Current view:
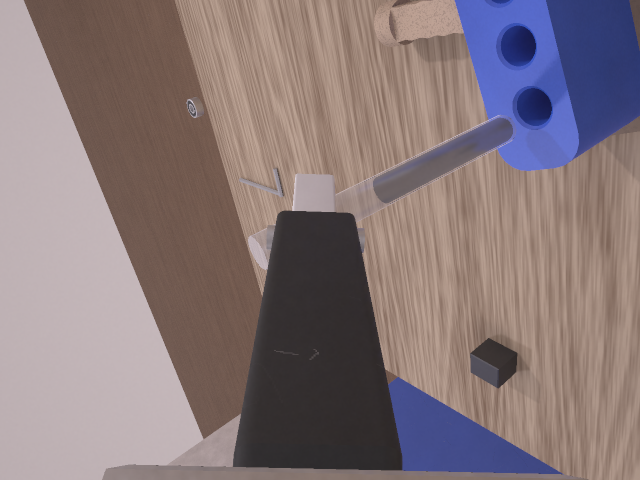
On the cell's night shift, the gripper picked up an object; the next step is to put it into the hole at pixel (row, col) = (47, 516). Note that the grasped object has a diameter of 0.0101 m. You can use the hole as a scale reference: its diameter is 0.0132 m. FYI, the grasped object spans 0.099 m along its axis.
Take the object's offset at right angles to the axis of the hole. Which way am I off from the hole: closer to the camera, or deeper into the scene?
Deeper into the scene.
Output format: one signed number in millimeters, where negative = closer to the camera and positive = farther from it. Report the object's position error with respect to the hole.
9.8
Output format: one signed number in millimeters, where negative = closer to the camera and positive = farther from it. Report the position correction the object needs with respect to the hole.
-9.8
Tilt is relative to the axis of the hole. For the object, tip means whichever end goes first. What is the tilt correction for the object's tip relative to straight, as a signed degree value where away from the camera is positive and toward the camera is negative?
+5.7°
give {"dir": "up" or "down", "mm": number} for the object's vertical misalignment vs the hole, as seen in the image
{"dir": "down", "mm": 22.9}
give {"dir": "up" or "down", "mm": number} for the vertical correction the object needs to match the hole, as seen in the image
{"dir": "up", "mm": 22.9}
